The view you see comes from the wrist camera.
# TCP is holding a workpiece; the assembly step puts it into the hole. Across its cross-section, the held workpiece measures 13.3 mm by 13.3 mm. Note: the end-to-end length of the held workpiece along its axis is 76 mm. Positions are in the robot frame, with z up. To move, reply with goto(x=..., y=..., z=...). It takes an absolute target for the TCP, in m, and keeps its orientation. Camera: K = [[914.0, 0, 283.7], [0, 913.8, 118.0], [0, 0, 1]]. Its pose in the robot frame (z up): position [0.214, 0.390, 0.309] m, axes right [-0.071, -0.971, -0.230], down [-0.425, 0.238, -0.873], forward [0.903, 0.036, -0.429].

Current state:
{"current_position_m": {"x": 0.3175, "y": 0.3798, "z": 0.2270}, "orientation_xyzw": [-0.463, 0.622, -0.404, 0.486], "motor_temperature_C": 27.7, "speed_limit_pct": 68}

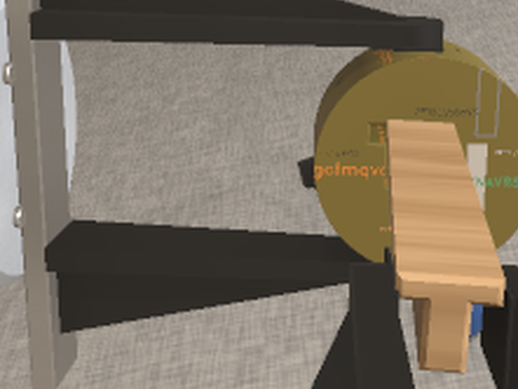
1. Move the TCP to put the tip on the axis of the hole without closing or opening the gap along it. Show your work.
Now at {"x": 0.3175, "y": 0.3798, "z": 0.2270}
Move by {"x": -0.0003, "y": 0.0033, "z": -0.0023}
x: 0.3175 - 0.0003 = 0.3172
y: 0.3798 + 0.0033 = 0.3831
z: 0.2270 - 0.0023 = 0.2247
Answer: goto(x=0.3172, y=0.3831, z=0.2247)
